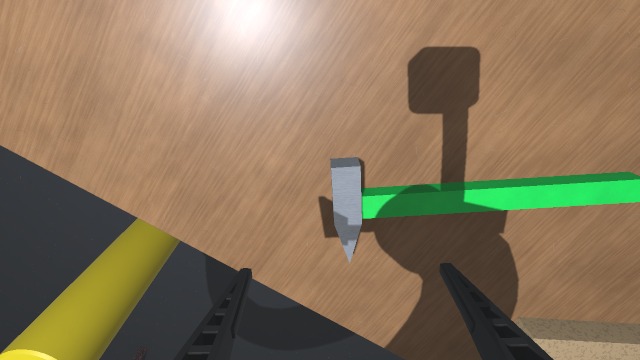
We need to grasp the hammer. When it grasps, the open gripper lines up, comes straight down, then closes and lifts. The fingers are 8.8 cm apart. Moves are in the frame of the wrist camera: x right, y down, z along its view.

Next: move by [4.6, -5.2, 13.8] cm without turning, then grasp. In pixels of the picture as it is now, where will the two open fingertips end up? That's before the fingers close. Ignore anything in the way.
[336, 169] and [438, 166]

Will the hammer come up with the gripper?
No.

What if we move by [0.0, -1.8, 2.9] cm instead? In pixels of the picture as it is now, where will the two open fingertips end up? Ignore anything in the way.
[262, 226] and [421, 222]

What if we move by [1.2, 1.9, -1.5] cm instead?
[273, 326] and [480, 321]
